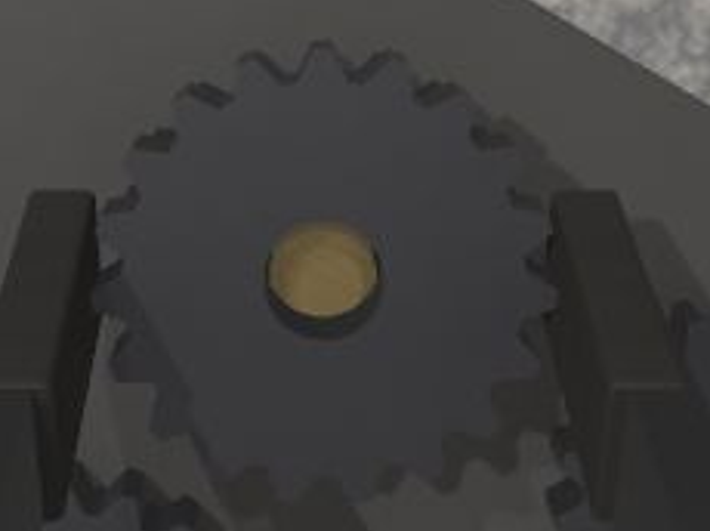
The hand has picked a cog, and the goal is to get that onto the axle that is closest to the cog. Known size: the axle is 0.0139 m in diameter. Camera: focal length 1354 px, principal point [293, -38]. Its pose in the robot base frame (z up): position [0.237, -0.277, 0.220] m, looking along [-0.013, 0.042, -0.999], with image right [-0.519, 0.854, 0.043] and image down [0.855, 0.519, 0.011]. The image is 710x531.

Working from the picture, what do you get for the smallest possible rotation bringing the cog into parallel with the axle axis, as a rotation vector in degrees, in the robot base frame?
[0, 0, 0]

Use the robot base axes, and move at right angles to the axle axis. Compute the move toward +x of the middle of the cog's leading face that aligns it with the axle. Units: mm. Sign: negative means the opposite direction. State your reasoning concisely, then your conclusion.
Move to the right ≈ -0.1 mm, along [-0.58, 0.82, 0.05]
Move away from the viewer ≈ 3.5 mm, along [0.81, 0.58, -0.07]
x: -0.1 × -0.58 + 3.5 × 0.81 = 2.9 mm
Answer: 2.9

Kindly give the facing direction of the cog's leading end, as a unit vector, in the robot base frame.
[-0.09, 0.00, -1.00]

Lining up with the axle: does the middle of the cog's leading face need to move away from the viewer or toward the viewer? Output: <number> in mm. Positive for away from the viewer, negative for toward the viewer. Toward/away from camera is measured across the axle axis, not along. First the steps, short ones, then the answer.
Leading end at [322, 260], axle at [323, 286]
Gap along the axis ≈ 0.2 mm
Pushed straight on, it lands at [322, 259]
Its miss has a component of 27.1 px toward the viewer
Scale that way ≈ 7.65 px/mm
Offset = 27.1 / 7.65 = 3.5 mm
Answer: 3.5

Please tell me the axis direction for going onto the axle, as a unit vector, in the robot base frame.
[-0.09, 0.00, -1.00]

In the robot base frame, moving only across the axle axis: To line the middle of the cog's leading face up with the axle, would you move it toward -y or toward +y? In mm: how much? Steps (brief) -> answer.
Move to the right ≈ -0.1 mm, along [-0.58, 0.82, 0.05]
Move away from the viewer ≈ 3.5 mm, along [0.81, 0.58, -0.07]
y: -0.1 × 0.82 + 3.5 × 0.58 = 1.9 mm
Answer: 1.9 mm +y
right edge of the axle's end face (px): [362, 284]
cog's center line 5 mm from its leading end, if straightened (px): [323, 272]
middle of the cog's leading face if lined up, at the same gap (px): [323, 287]
